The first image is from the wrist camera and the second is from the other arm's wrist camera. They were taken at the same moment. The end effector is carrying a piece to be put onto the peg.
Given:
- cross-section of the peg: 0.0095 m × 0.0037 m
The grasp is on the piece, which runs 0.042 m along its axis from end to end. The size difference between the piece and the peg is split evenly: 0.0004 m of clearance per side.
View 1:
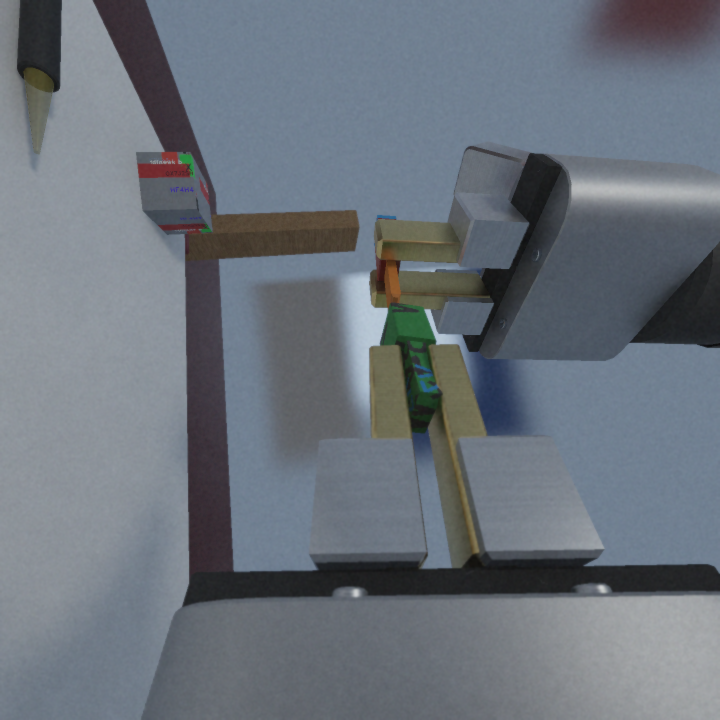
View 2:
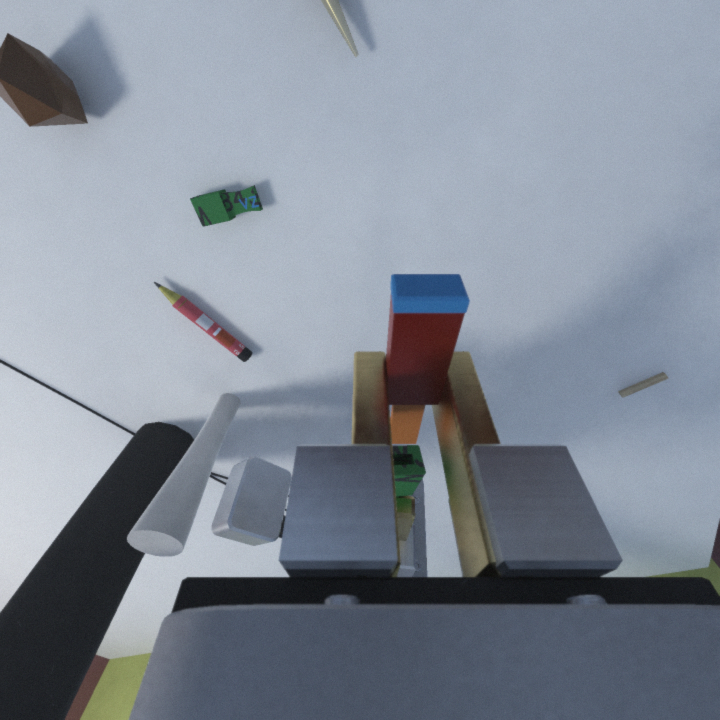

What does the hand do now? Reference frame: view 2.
Swing the piece's rear end 8 degrees to the right and 3 degrees away from the viewer, pivoting on its leading end. Twist it 6 degrees anticlockwise, as seen from its rear end. Move the piece 0.6 mm to the left and 1.4 mm away from the viewer. Then slide it straight on.

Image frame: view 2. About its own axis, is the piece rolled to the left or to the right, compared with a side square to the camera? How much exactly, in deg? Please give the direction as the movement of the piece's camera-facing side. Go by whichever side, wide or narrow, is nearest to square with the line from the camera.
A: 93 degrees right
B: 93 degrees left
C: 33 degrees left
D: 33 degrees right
D

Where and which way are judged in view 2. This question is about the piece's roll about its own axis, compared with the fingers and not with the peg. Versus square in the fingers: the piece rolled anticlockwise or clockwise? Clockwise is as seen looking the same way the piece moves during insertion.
clockwise
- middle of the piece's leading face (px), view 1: (400, 326)
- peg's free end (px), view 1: (394, 305)
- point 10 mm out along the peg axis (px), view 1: (396, 322)
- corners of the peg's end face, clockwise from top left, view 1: (393, 297), (398, 297), (395, 313), (390, 313)
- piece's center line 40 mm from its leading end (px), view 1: (421, 407)
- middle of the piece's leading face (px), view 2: (400, 459)
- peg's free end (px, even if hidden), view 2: (402, 440)
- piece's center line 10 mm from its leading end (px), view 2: (394, 471)
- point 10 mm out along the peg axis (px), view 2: (399, 453)
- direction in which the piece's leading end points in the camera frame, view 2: [0.14, -0.70, -0.70]
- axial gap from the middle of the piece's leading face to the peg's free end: 11.7 mm
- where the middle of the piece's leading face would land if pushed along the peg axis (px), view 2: (403, 444)
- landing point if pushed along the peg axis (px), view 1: (398, 306)

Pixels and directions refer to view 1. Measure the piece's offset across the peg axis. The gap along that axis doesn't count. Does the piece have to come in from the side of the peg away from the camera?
Yes
